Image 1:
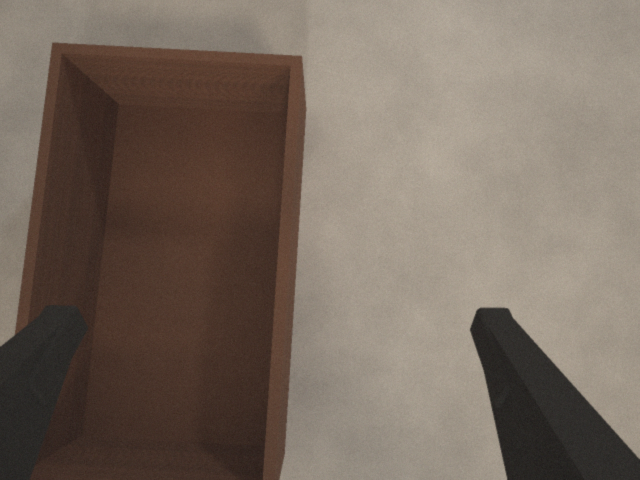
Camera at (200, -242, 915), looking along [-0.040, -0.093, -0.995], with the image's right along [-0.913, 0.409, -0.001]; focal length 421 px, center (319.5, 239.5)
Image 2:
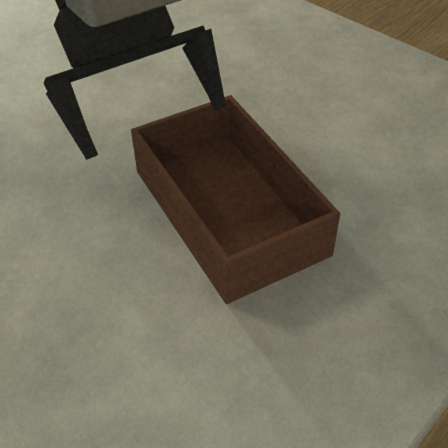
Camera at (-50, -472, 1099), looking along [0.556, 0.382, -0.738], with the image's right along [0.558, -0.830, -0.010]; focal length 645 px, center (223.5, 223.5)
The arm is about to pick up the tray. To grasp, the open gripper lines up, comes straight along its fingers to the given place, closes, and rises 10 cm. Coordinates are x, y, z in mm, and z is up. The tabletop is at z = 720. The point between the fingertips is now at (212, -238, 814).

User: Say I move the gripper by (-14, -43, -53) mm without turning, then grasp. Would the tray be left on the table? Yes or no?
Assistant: No

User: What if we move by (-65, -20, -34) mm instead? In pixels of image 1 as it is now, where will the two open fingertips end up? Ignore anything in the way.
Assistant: (306, 168) and (587, 169)

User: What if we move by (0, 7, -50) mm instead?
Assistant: (170, 323) and (430, 324)

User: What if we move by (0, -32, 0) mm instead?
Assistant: (36, 194) and (413, 195)

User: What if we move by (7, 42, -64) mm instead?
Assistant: (201, 414) and (445, 415)
